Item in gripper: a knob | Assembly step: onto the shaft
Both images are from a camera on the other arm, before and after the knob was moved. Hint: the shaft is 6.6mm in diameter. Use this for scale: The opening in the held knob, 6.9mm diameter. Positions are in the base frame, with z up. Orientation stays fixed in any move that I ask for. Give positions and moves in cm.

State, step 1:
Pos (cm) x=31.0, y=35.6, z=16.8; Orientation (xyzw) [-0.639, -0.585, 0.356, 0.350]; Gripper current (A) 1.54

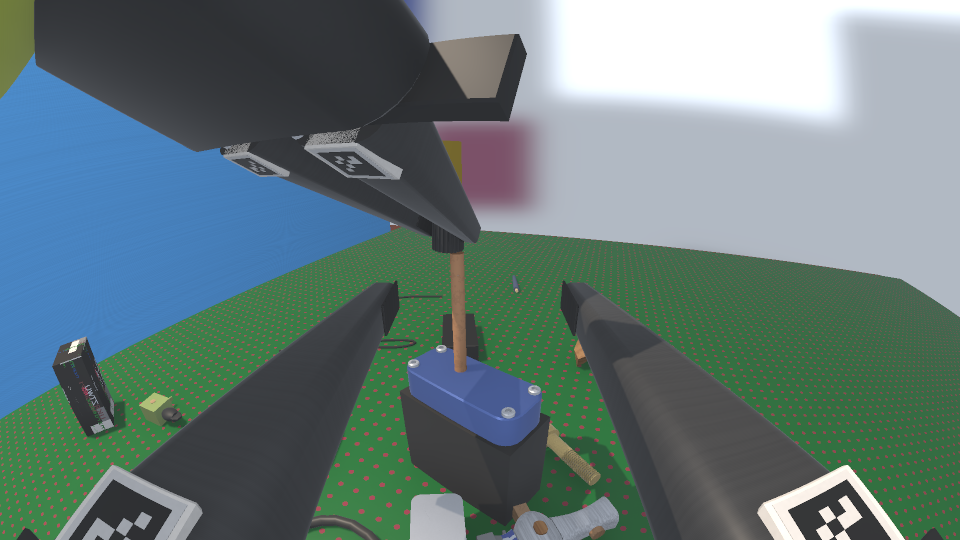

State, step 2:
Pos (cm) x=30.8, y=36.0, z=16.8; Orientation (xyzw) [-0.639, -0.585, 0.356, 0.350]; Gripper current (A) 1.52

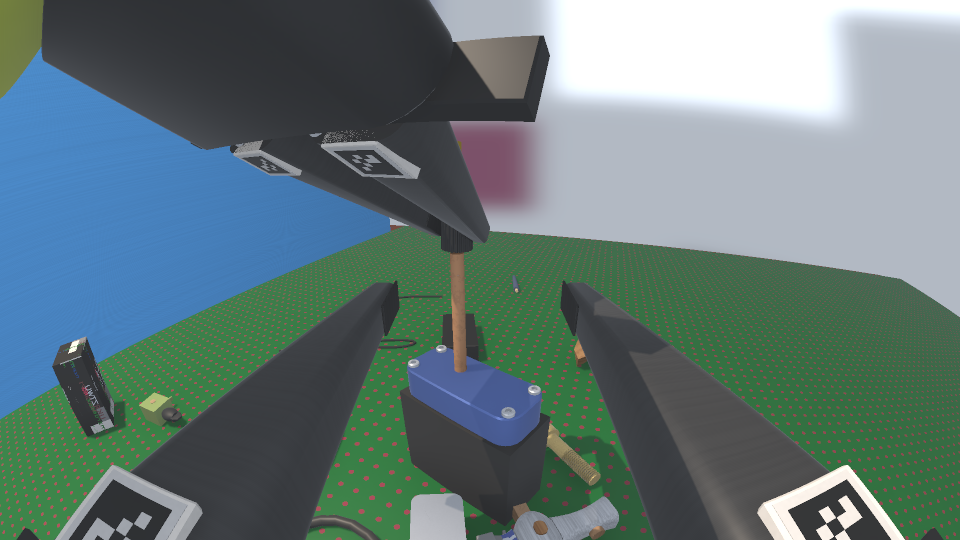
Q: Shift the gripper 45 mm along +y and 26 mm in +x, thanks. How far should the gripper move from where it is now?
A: x=2.6, y=4.5, z=0.0
